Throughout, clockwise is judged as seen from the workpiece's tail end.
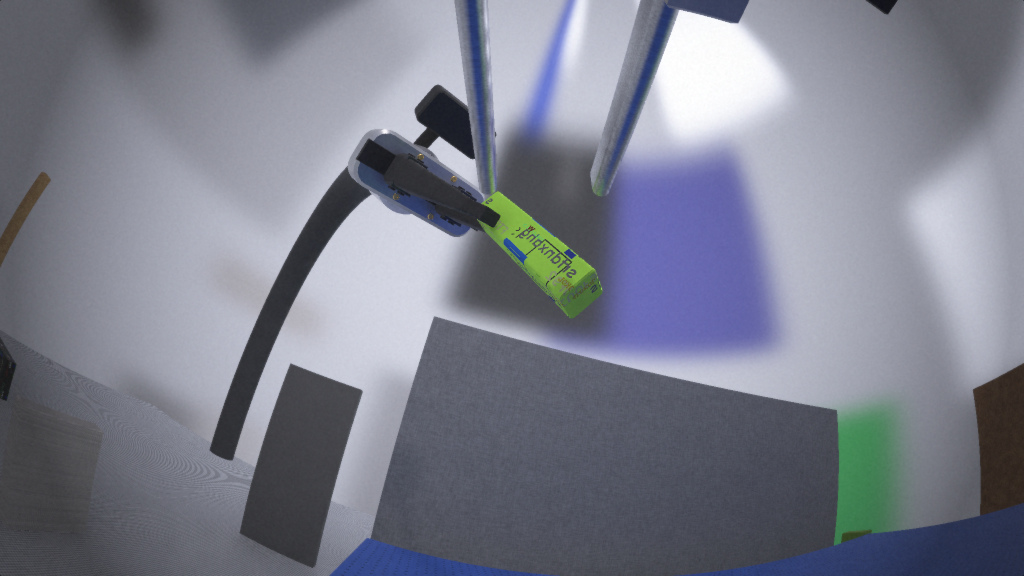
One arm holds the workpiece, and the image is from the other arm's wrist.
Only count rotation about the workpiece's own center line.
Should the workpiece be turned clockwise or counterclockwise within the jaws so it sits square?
Clockwise

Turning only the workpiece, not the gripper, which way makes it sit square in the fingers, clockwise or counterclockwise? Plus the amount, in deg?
19 deg clockwise
